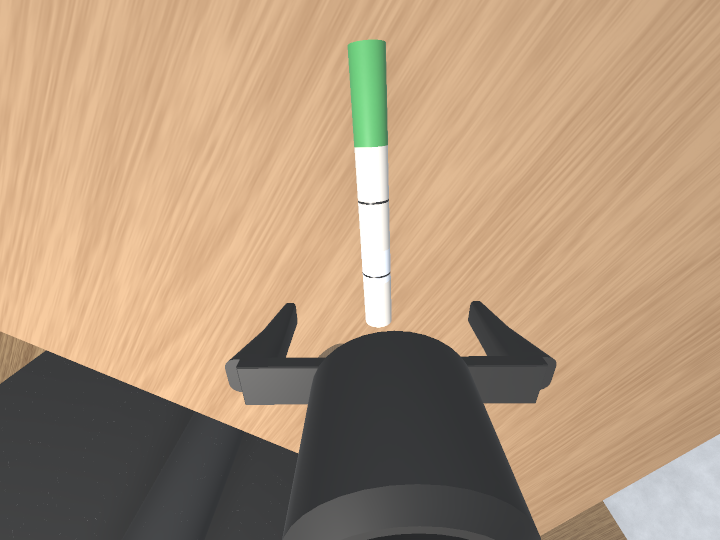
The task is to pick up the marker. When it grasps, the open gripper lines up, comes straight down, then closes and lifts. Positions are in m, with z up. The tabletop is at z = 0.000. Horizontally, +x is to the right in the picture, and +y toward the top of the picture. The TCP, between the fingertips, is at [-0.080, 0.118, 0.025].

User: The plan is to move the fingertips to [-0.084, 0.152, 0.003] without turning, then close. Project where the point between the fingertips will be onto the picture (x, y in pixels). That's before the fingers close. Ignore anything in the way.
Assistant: [375, 240]

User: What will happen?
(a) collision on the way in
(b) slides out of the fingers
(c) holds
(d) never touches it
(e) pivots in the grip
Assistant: c
